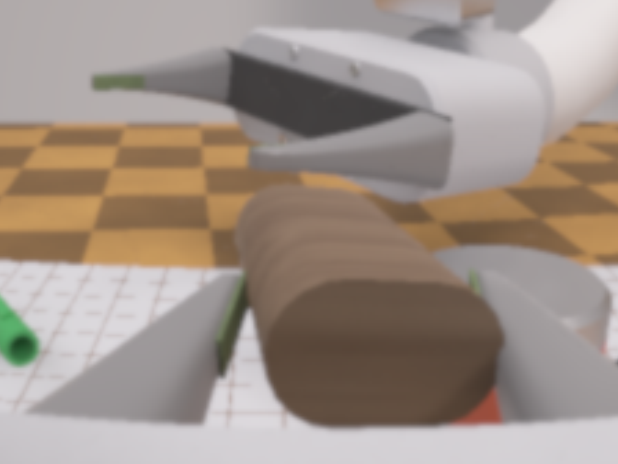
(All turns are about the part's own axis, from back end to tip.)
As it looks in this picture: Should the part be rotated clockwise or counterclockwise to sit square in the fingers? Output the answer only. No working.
counterclockwise
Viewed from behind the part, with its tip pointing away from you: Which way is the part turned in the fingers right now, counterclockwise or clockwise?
clockwise
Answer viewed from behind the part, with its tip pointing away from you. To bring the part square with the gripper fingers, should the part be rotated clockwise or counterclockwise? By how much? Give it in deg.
counterclockwise, 7°
